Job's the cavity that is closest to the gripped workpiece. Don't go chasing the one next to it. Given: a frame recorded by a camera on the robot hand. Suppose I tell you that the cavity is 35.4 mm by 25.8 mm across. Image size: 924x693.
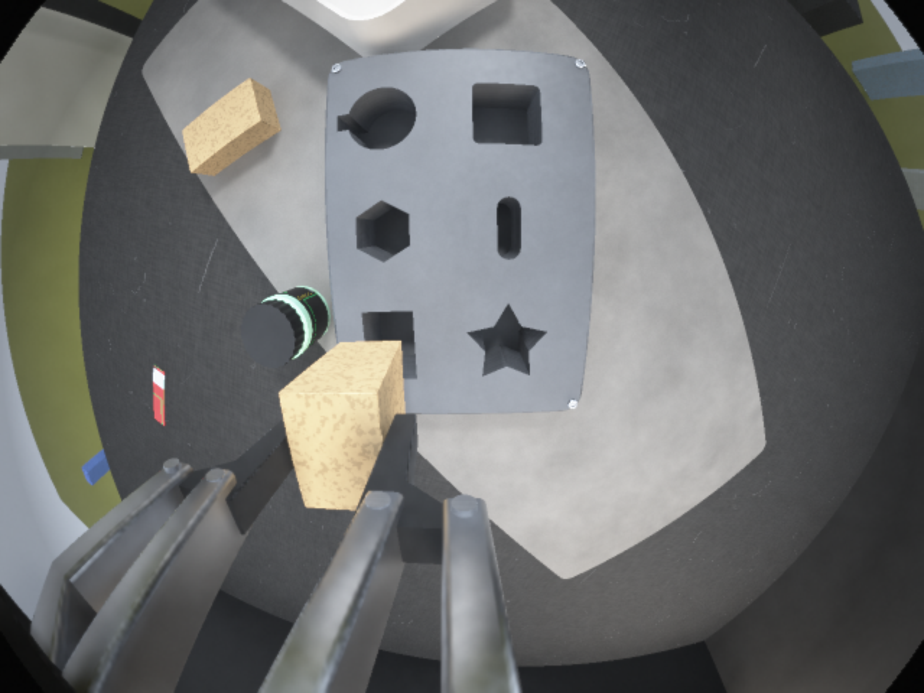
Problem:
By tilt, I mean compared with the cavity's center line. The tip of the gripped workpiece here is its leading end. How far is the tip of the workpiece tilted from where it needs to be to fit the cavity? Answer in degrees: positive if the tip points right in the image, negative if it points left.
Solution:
-5°
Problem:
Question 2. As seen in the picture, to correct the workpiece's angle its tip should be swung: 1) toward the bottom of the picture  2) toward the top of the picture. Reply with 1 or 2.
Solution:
2
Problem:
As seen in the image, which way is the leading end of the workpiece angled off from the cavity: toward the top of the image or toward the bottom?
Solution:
bottom
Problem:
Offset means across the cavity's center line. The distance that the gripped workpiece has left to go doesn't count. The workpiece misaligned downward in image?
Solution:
Yes
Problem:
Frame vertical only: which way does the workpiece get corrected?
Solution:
Toward the top
